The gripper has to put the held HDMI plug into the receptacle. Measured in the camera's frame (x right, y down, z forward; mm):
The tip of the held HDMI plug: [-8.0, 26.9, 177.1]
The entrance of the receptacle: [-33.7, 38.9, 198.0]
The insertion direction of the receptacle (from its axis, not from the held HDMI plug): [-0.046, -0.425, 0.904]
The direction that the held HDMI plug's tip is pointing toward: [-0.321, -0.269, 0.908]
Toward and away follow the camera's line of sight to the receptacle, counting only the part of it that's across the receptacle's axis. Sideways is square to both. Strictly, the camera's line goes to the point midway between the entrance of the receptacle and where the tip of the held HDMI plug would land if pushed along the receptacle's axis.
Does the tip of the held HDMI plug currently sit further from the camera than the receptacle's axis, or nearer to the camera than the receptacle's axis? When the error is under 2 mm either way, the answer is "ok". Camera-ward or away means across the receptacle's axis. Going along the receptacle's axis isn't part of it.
Nearer
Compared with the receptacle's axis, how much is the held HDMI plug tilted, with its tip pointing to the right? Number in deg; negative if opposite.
-15
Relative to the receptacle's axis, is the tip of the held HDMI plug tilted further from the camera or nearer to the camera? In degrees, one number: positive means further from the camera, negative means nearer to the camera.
10
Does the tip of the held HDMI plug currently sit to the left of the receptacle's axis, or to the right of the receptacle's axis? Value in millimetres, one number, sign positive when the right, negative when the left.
22.4
